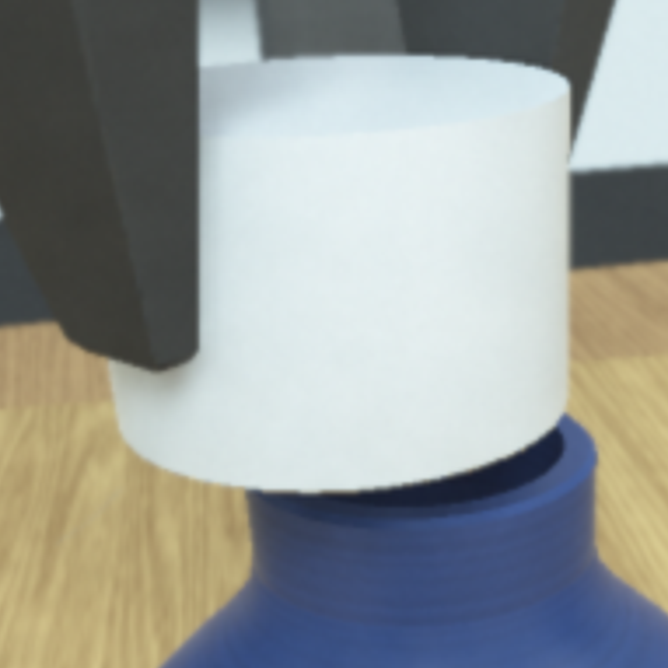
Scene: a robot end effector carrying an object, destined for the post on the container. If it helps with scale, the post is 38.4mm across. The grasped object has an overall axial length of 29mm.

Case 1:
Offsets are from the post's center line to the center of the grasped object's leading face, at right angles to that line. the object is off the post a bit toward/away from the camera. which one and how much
toward, 7 mm
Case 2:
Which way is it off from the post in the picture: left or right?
Left
